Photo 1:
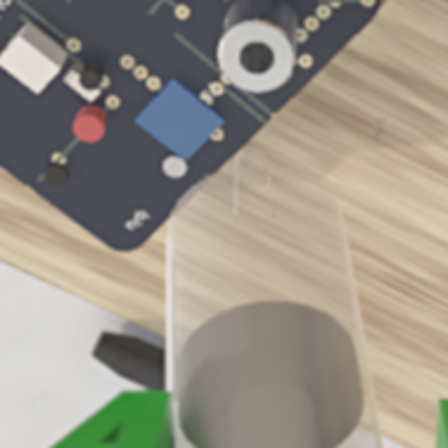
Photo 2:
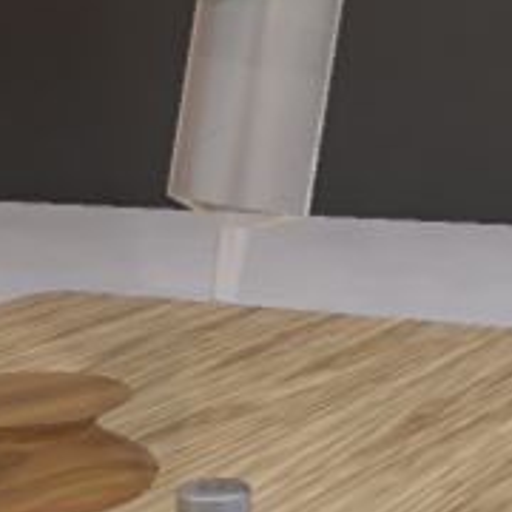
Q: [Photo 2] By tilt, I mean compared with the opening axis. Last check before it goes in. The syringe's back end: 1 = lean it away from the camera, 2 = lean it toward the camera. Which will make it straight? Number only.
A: 2
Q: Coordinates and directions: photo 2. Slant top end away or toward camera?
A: toward
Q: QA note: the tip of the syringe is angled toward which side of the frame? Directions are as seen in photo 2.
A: Left
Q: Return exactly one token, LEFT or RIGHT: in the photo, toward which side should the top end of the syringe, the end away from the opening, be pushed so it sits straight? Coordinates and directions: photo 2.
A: LEFT
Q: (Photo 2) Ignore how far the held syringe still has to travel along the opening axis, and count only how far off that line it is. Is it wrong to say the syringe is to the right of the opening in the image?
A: No
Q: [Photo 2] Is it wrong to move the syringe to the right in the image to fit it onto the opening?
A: Yes
